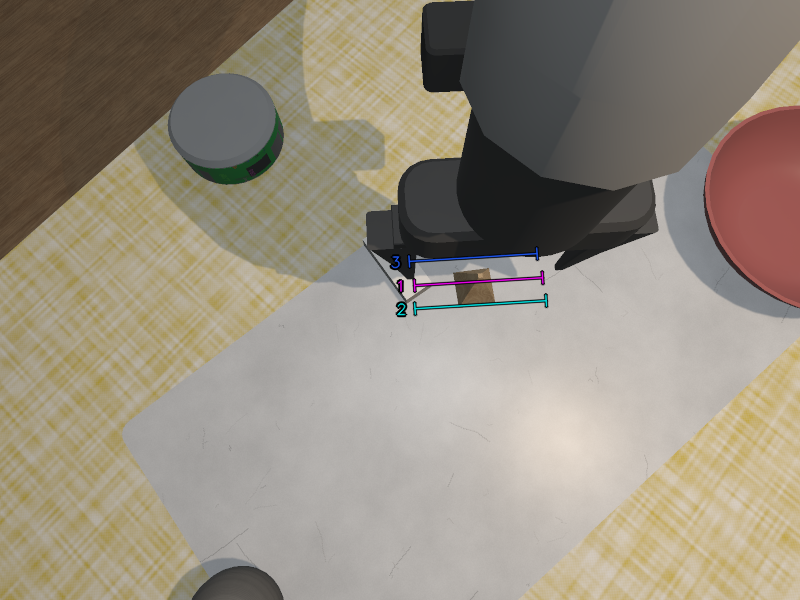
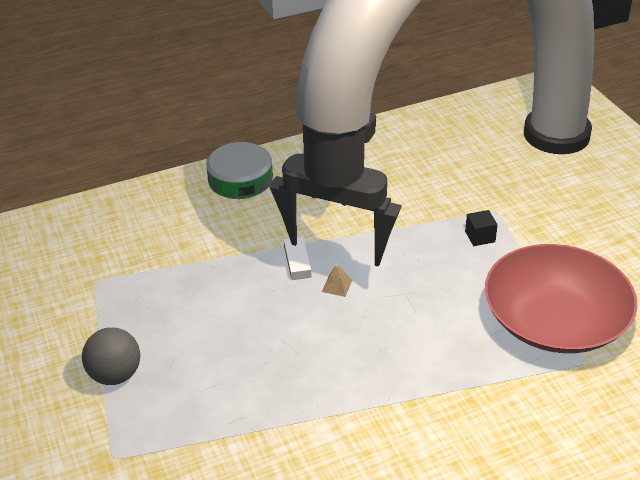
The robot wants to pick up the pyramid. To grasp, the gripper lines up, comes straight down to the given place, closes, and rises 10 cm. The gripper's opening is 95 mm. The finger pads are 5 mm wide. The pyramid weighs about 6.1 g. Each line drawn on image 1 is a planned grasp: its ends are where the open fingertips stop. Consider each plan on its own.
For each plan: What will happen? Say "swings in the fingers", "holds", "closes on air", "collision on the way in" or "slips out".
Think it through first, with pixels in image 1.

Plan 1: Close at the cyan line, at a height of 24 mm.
Open fingertips: (414, 308) and (546, 300)
Way in: clear.
Between the pads: nothing. They close 12 mm to the side of it.
Answer: closes on air

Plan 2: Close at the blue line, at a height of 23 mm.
Open fingertips: (409, 261) and (537, 253)
Way in: clear.
Between the pads: nothing. They close 9 mm to the side of it.
Answer: closes on air
